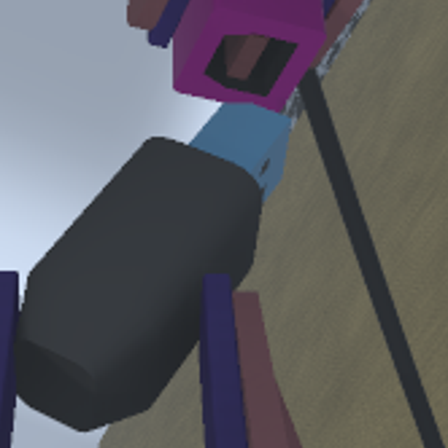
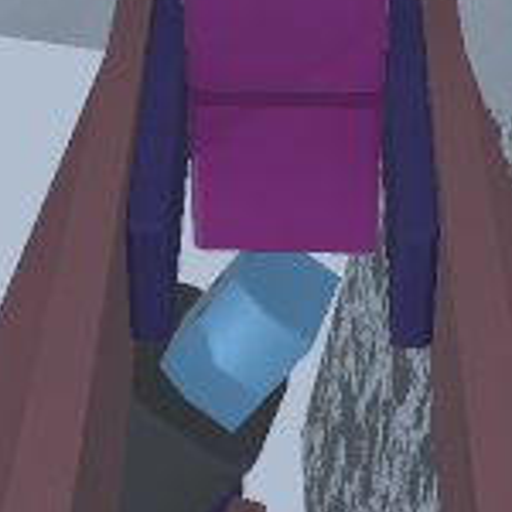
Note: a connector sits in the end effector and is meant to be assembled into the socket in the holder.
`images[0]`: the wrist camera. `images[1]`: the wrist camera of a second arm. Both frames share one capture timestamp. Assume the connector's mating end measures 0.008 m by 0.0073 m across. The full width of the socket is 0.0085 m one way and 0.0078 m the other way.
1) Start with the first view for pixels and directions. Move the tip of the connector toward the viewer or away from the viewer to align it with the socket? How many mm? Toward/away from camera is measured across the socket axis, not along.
0 mm

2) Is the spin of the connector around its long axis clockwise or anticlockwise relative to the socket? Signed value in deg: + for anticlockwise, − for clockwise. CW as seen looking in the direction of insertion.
+18

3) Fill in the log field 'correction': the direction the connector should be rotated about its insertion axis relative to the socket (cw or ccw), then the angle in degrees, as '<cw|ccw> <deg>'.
cw 18

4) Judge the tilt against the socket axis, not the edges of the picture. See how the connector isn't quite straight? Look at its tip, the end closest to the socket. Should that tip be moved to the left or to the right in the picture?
Left

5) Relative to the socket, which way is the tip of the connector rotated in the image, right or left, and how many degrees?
Right, 28 degrees

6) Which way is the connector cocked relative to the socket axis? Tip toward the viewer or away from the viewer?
Away
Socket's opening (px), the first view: (248, 63)
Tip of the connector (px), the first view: (254, 135)
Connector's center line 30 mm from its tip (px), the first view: (103, 323)
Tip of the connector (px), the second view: (288, 281)
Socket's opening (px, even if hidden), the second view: (286, 181)
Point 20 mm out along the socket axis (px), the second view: (285, 370)
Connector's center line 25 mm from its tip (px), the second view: (130, 457)
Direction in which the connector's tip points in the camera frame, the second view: [0.49, -0.70, -0.52]
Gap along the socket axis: 10 mm
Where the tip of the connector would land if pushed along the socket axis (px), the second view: (288, 181)
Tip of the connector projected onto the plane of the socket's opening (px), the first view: (249, 63)

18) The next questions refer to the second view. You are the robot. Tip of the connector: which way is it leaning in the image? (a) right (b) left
a

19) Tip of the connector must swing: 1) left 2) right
1
